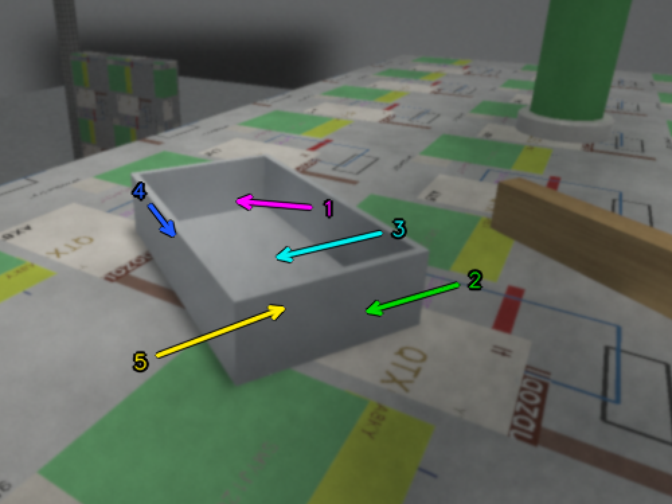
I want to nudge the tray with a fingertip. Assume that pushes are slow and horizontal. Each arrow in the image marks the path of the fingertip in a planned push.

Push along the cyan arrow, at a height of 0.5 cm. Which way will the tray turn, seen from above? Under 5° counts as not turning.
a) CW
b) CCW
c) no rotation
c
